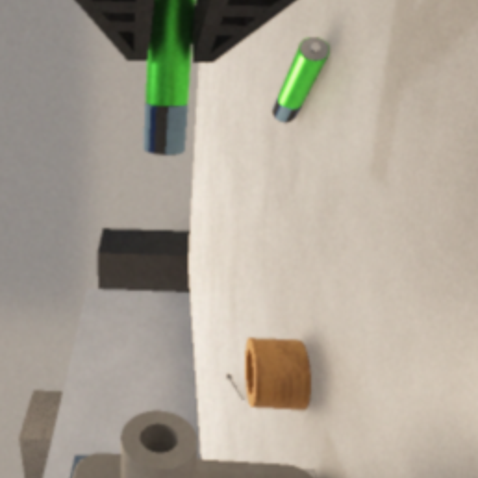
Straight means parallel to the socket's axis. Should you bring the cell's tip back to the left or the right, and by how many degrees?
The right, 2°
